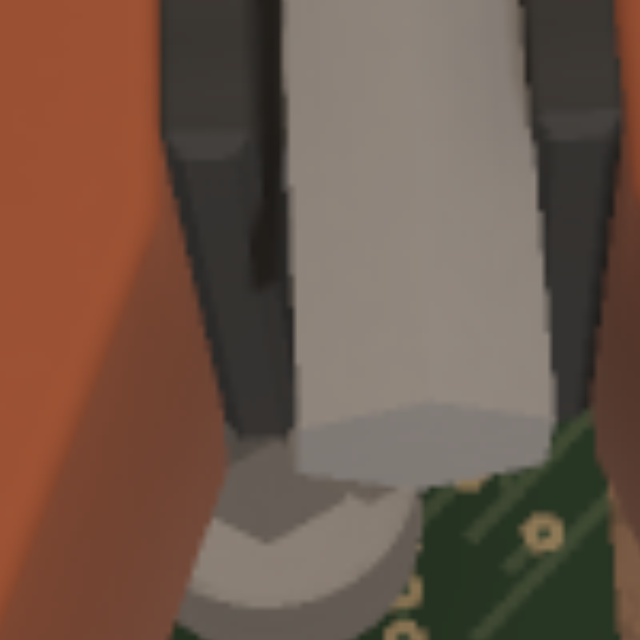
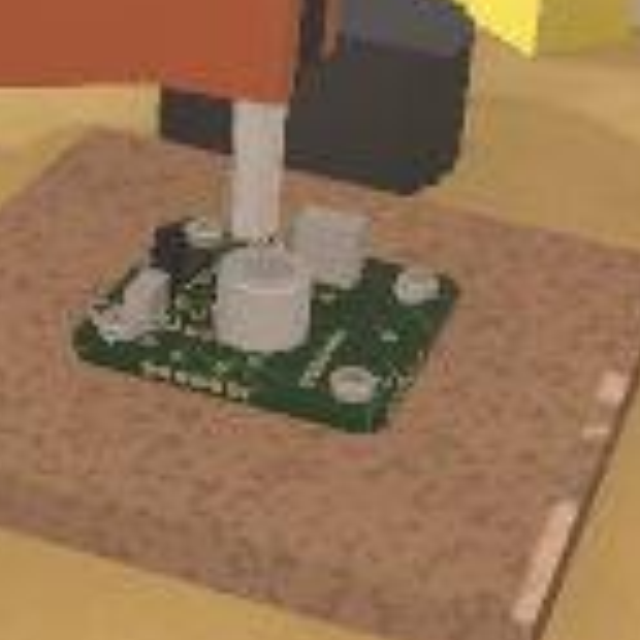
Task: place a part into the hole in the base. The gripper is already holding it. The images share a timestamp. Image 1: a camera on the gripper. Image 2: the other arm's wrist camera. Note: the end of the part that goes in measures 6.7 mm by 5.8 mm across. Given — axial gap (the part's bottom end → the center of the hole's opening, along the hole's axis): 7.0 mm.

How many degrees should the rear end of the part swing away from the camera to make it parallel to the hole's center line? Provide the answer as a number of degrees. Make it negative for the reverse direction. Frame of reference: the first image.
+1
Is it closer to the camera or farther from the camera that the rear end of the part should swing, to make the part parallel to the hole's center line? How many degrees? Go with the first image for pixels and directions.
farther, 1°
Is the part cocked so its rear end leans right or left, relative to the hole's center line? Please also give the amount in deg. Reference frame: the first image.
right, 3°
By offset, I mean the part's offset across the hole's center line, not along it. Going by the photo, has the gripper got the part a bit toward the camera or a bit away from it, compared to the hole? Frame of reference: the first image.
A bit toward the camera, 1.4 mm.
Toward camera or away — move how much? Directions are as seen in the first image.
1.4 mm away from the camera.
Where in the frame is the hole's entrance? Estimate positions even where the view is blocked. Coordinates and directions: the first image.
[266, 461]
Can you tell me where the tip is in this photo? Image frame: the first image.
[364, 425]
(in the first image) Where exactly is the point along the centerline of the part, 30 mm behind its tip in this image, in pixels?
[382, 99]
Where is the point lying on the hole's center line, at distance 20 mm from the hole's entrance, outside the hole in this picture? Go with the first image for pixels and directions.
[230, 282]
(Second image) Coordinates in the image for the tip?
[252, 230]
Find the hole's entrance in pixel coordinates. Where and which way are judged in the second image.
[266, 266]
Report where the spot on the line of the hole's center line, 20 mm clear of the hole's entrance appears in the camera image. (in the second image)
[279, 127]
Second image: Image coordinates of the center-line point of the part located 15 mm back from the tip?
[258, 126]
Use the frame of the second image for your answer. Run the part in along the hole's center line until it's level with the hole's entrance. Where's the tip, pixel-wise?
[248, 278]
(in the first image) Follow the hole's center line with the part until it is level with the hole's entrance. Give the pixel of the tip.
[370, 480]
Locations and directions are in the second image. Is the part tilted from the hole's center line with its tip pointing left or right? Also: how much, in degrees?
right, 1°
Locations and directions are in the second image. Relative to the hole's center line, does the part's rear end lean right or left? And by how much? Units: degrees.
left, 1°
